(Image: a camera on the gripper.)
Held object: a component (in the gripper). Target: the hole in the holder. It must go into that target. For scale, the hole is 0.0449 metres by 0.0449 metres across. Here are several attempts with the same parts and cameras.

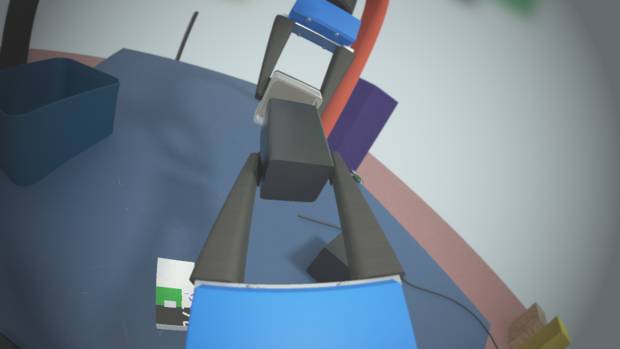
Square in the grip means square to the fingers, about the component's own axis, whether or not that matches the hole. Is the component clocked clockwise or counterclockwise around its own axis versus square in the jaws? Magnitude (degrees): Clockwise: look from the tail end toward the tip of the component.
clockwise, 16°
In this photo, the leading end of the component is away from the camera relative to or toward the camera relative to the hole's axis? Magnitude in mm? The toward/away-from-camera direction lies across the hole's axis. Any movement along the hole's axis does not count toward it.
away, 3.1 mm
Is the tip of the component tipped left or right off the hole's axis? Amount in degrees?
left, 6°
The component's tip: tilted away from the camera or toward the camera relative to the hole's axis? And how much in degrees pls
toward, 10°
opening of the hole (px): (286, 110)
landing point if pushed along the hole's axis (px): (288, 113)
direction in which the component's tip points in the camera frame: [-0.14, -0.77, 0.62]

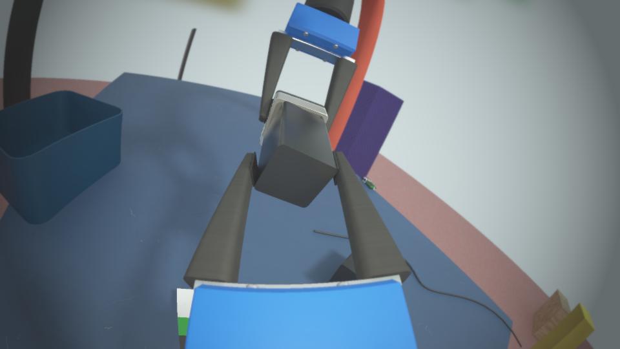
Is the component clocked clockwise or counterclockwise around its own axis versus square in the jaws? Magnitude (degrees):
clockwise, 30°
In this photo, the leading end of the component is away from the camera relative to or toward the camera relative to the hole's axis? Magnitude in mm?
toward, 2.8 mm
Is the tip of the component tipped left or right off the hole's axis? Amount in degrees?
right, 1°
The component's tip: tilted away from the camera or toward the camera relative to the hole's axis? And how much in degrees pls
toward, 2°
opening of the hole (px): (292, 130)
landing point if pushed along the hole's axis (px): (294, 127)
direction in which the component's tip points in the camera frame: [-0.06, -0.64, 0.76]

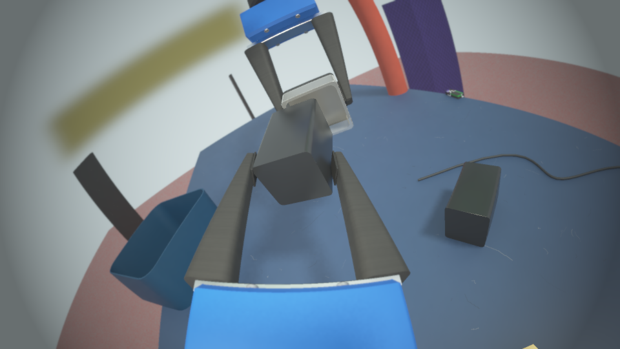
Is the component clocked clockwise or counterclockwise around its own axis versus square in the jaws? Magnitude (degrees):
counterclockwise, 26°
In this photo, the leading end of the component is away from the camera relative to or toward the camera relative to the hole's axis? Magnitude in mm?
away, 6.2 mm
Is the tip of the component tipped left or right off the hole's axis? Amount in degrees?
right, 7°
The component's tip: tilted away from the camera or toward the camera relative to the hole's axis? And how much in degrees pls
toward, 3°
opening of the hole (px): (318, 115)
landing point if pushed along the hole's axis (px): (302, 123)
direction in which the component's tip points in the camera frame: [0.07, -0.72, 0.69]

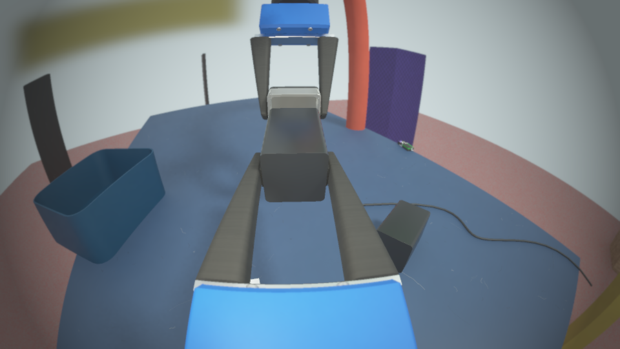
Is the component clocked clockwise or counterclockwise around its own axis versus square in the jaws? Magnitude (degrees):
0°
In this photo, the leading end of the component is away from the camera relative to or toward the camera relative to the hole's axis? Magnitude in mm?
0.0 mm
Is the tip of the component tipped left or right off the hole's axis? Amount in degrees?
0°
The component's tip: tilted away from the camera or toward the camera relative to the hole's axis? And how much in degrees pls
0°
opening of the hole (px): (294, 118)
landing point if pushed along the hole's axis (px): (294, 118)
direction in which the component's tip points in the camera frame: [-0.06, -0.64, 0.76]

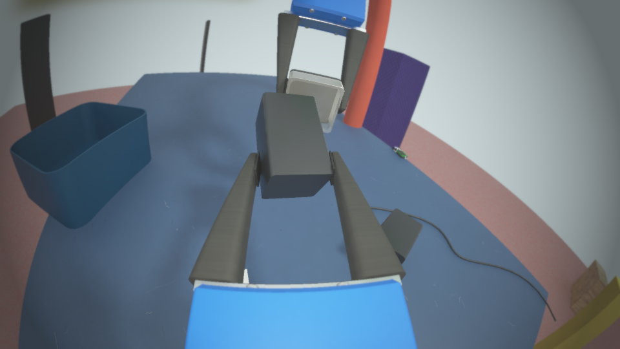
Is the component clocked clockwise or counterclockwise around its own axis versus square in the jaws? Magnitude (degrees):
clockwise, 17°
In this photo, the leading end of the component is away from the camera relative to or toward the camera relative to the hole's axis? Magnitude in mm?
toward, 4.7 mm
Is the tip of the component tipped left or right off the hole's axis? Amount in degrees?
left, 11°
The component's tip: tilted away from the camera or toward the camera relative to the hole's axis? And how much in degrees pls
toward, 22°
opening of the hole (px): (311, 106)
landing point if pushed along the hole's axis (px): (285, 100)
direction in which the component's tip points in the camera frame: [-0.17, -0.90, 0.39]

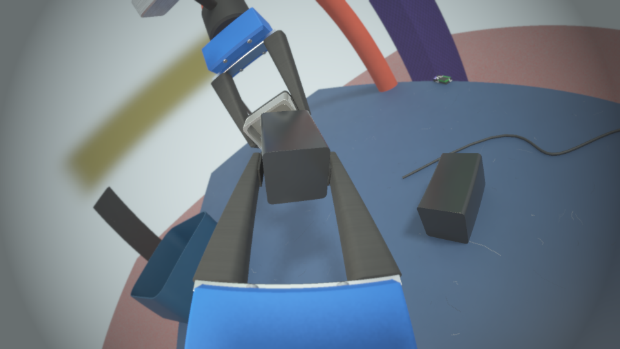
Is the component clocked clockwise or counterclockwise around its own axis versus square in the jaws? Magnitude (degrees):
0°
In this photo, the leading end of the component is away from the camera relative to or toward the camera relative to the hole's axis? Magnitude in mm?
toward, 3.6 mm
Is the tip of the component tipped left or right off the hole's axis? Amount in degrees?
left, 7°
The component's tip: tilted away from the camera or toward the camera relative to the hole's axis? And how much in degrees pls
away, 5°
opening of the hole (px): (279, 133)
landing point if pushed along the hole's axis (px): (285, 130)
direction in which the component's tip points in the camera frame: [-0.20, -0.58, 0.79]

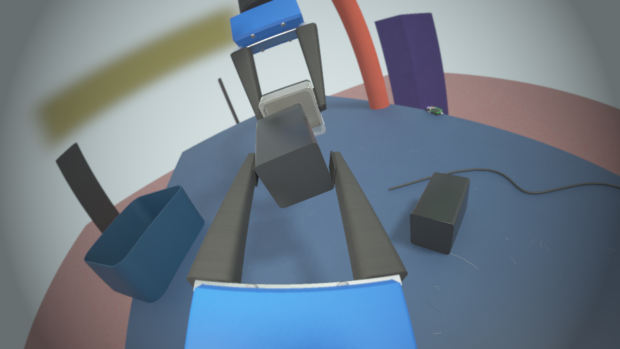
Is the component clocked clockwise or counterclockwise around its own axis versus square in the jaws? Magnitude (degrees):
counterclockwise, 22°
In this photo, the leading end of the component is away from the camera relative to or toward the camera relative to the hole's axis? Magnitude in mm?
away, 6.4 mm
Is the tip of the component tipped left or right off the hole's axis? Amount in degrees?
left, 7°
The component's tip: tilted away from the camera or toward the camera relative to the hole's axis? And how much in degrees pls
away, 2°
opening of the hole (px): (293, 118)
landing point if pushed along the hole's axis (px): (287, 124)
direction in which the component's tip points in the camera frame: [-0.18, -0.61, 0.77]

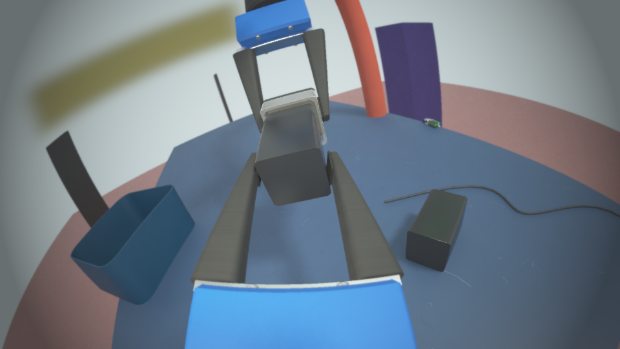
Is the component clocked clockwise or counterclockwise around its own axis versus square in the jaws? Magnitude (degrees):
counterclockwise, 15°
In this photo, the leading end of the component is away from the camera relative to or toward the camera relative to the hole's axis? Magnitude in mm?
away, 0.9 mm
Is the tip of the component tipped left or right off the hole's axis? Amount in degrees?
0°
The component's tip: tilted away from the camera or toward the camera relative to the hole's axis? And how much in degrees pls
0°
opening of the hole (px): (294, 127)
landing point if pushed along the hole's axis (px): (294, 128)
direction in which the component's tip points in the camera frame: [-0.06, -0.64, 0.76]
